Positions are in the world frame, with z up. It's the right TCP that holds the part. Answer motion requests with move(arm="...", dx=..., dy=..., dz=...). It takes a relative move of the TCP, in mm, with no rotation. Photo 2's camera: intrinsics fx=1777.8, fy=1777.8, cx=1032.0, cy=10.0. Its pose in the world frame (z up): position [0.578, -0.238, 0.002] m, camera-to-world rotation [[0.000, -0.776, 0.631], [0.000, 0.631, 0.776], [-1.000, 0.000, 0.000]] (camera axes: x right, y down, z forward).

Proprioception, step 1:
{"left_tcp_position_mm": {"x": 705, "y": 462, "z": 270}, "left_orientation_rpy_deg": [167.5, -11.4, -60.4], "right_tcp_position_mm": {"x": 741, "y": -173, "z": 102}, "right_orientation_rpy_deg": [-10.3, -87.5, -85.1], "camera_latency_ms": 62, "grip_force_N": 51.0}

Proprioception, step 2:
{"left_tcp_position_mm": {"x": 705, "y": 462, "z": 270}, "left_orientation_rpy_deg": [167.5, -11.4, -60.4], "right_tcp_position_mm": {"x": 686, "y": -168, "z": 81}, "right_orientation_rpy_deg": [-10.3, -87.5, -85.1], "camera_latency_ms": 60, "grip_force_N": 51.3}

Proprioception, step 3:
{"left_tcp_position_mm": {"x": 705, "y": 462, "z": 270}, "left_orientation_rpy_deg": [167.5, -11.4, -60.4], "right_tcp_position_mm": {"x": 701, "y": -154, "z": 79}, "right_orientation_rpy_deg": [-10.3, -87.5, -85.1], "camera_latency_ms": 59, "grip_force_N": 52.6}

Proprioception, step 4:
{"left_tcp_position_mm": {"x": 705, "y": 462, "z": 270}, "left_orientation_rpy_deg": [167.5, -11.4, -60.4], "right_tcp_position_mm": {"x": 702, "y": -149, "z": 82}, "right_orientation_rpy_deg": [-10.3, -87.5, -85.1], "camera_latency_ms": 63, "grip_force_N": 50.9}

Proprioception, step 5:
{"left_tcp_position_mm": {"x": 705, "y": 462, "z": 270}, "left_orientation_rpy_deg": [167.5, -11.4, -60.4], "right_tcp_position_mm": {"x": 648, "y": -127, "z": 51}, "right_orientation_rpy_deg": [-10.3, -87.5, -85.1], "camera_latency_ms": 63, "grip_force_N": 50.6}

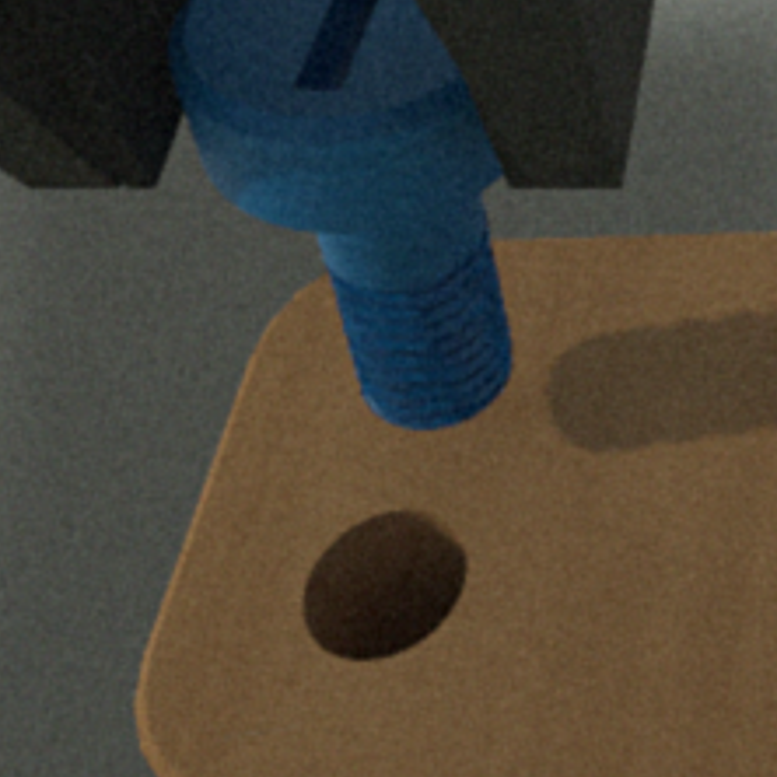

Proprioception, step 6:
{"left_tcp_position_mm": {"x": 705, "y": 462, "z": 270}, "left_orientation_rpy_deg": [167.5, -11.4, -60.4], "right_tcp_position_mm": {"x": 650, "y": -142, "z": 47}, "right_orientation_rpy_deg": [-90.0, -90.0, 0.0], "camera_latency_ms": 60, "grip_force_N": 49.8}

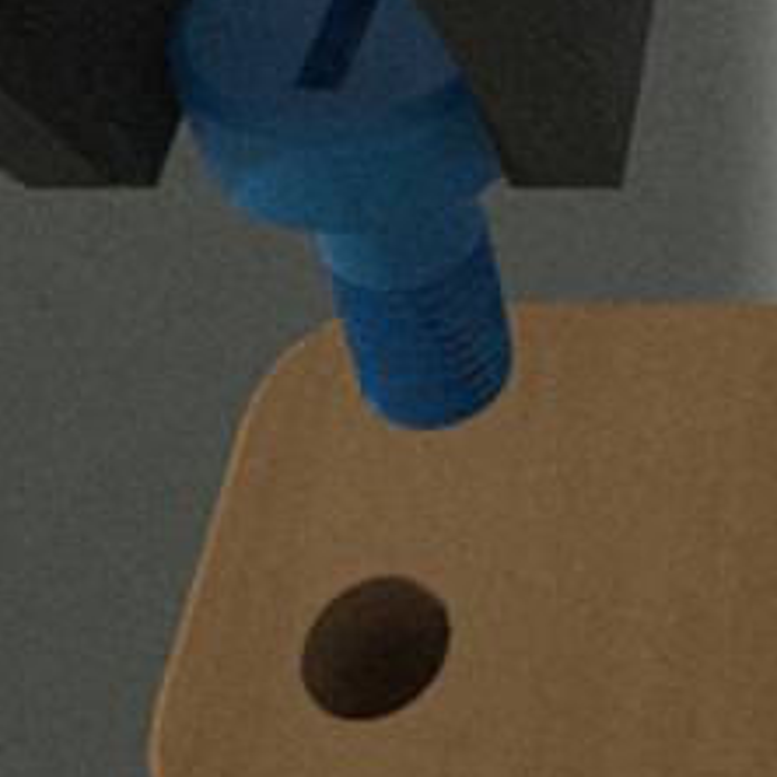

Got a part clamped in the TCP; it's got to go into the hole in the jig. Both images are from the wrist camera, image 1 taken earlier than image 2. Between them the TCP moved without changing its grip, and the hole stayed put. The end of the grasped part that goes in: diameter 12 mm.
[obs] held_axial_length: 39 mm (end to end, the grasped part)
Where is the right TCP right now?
{"x": 650, "y": -142, "z": 47}

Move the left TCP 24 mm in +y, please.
move(arm="left", dx=0, dy=24, dz=0)

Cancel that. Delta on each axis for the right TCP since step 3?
{"x": -51, "y": 12, "z": -32}

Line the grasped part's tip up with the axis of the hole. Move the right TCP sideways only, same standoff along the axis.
move(arm="right", dx=-15, dy=0, dz=8)

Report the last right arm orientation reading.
[-90.0, -90.0, 0.0]
